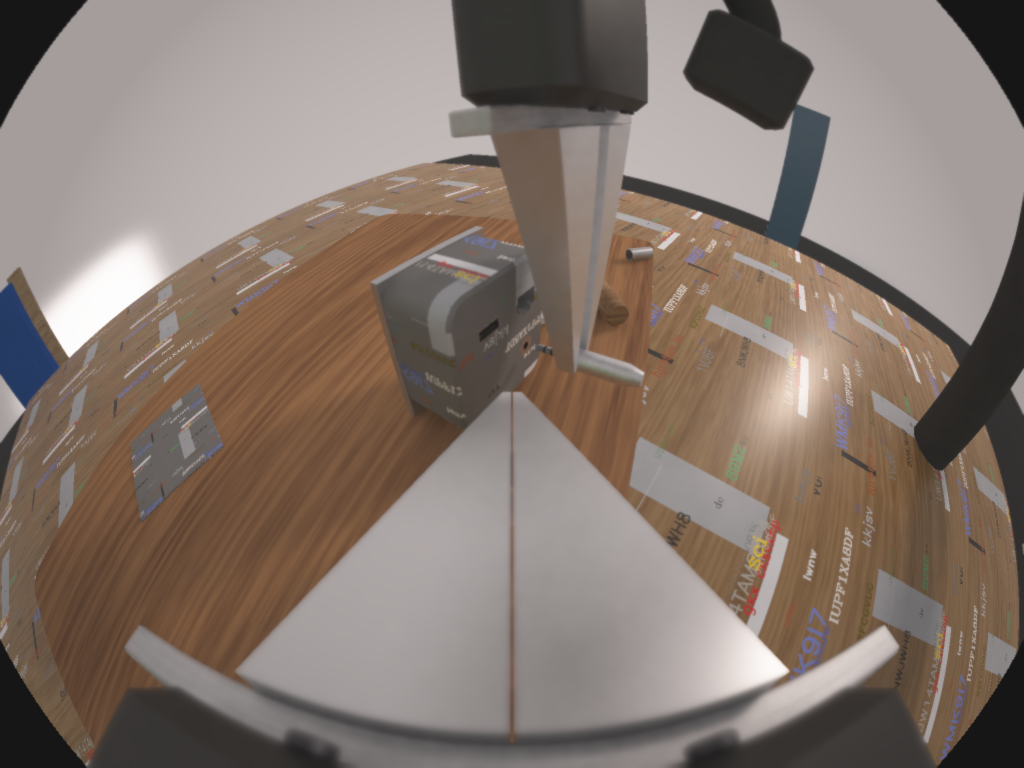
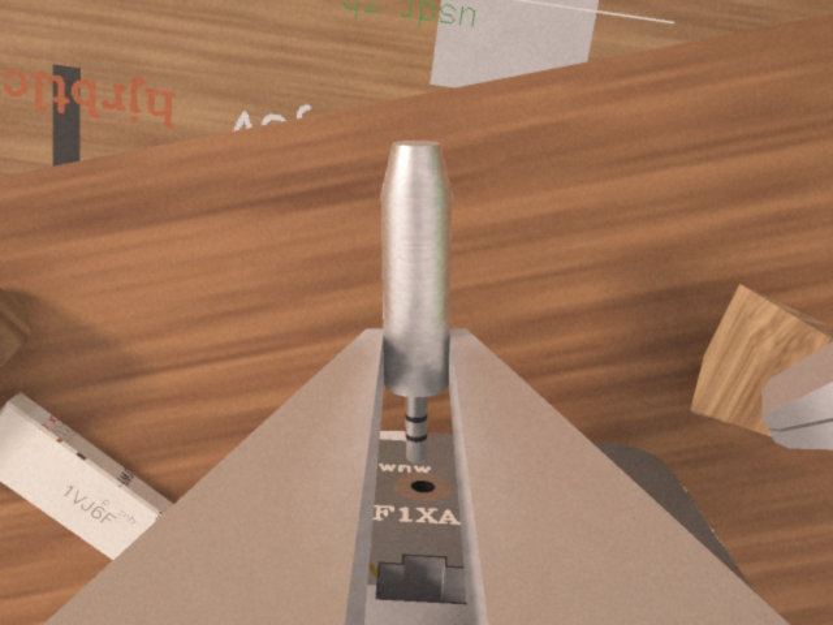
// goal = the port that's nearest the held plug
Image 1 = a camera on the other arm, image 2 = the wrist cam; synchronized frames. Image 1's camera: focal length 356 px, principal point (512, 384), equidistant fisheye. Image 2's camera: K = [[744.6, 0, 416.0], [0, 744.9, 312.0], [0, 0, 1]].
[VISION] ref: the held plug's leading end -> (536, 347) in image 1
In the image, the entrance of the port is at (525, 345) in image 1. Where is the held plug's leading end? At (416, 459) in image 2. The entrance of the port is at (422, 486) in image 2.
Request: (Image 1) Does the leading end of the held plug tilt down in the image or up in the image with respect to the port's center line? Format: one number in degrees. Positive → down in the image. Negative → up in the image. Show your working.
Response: Leading end at (536, 347)
50 mm back along its center line: (639, 379)
If it were straight, that would be at (635, 389)
The difference has a component of 10.7 px up in the image
At about 2.33 px/mm, that's 10.7 / 2.33 = 4.6 mm
Its tail end leans asin(4.6 / 50) = 5° that way, so its leading end points down in the image
Answer: 5
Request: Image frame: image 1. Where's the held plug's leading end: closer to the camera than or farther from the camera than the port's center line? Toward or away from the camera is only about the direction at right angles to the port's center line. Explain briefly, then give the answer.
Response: Image 1: leading end at (536, 347), port at (525, 345)
Image 2: leading end at (416, 459), port at (422, 486)
Let g be the gap along the axis, d the offset away from image 1's camera, and s the offset downward in image 1
s ≈ -1.4 mm
In image 1 it looks 5.1 mm out along the axis: 0.91 g + 0.42 d = 5.1
In image 2 it looks -1.4 mm across the axis (right is positive): -0.76 d + 0.65 s = -1.4
Solving: g = 5.3 mm, d = 0.6 mm
Answer: Farther
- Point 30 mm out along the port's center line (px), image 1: (582, 369)
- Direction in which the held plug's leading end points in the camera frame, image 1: [-0.86, -0.31, 0.41]
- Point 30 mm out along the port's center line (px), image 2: (435, 316)
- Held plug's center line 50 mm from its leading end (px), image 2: (416, 153)
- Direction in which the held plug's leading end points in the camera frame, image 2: [0.00, 0.94, 0.34]
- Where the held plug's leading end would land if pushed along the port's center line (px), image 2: (414, 487)
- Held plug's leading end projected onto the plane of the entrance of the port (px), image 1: (527, 343)
